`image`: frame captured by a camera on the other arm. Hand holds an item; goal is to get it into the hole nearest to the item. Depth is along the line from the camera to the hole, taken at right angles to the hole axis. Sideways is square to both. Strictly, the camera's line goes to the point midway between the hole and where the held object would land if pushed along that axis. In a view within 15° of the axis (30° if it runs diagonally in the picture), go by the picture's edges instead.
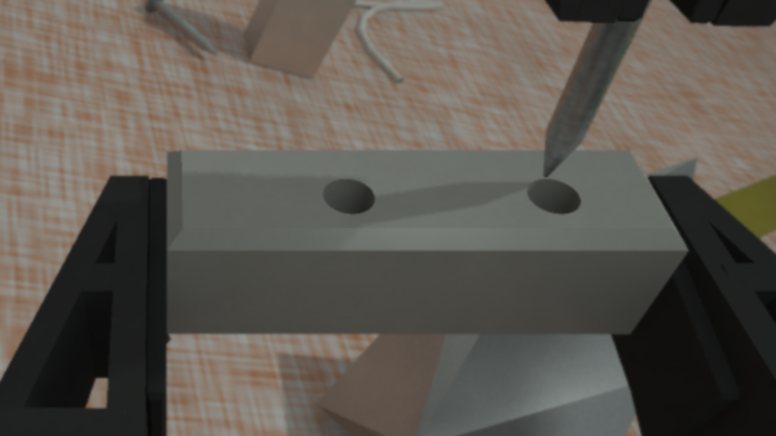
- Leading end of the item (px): (545, 175)
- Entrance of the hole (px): (553, 196)
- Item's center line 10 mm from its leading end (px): (580, 99)
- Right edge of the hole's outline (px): (580, 205)
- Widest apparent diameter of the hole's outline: 55 px
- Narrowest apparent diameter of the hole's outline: 33 px
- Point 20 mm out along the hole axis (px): (633, 31)
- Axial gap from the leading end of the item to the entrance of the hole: 0.9 mm
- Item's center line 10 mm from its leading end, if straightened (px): (580, 99)
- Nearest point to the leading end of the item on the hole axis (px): (556, 189)
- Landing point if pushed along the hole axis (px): (542, 182)

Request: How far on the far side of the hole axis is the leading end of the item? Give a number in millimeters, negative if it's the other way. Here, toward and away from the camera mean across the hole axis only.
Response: 1.6

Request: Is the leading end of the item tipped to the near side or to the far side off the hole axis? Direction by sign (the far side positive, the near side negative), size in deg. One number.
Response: 0

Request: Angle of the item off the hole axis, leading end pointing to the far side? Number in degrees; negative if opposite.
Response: 0
